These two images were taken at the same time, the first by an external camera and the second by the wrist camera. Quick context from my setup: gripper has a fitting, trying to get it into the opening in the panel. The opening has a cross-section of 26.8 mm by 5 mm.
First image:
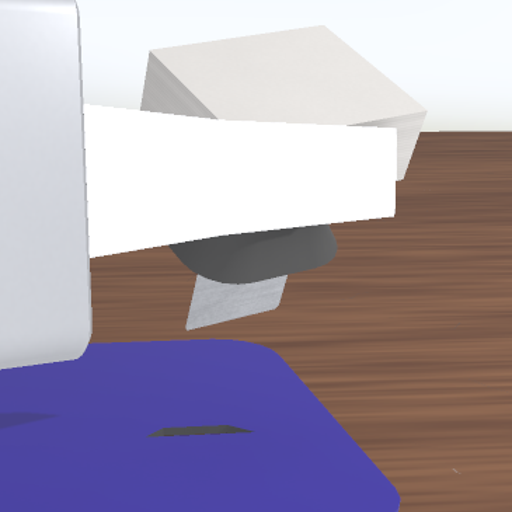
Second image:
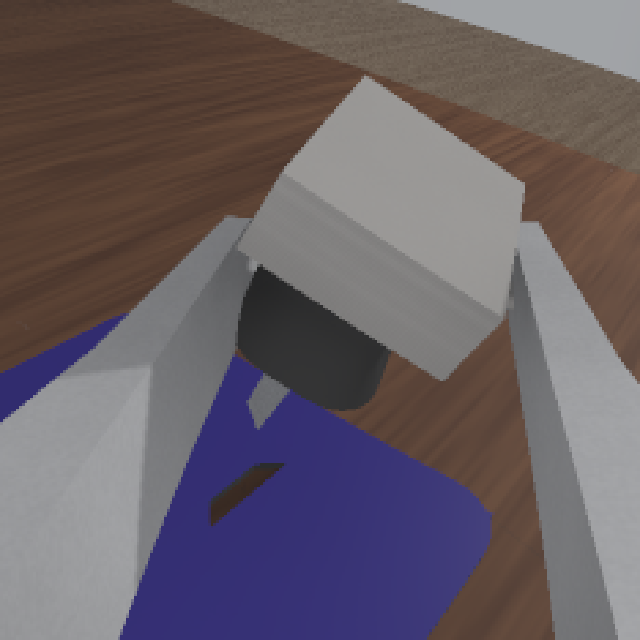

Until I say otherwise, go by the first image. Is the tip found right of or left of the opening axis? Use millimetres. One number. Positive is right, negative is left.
4.8

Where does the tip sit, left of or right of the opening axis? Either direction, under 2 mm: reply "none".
right

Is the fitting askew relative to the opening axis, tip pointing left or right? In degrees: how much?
left, 8°

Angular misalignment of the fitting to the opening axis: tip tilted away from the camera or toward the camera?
away

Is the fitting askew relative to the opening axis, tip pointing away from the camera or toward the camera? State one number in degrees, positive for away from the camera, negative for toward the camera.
21

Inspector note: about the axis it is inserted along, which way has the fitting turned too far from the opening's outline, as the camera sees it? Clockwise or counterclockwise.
counterclockwise

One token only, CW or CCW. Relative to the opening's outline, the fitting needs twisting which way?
CW

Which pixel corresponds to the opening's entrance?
[198, 430]

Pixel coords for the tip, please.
[227, 314]

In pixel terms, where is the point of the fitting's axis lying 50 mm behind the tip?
[278, 112]

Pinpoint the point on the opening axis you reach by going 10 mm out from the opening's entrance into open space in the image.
[200, 390]

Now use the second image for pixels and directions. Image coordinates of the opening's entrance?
[241, 487]

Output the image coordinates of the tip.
[269, 383]

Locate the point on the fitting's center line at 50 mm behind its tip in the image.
[402, 209]

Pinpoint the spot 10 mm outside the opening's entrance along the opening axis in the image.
[244, 457]

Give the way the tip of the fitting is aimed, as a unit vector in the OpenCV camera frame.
[-0.54, 0.72, 0.45]

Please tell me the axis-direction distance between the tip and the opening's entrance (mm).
28.6 mm

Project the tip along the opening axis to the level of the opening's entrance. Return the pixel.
[258, 478]

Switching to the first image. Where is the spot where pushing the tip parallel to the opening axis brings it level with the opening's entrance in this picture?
[218, 430]
